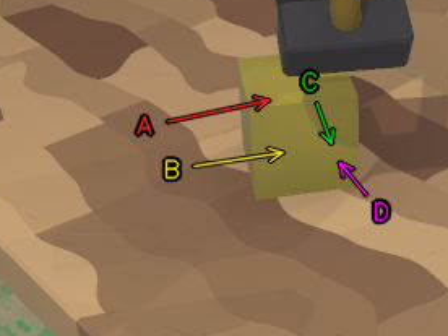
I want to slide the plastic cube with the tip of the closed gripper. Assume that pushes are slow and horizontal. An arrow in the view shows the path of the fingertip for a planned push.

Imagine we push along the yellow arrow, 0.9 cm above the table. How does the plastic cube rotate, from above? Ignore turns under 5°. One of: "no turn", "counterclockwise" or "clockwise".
no turn
